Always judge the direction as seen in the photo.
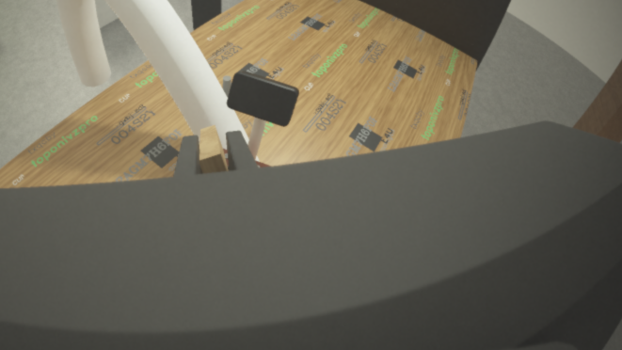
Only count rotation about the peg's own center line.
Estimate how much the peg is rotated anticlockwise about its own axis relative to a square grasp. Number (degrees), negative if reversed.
12
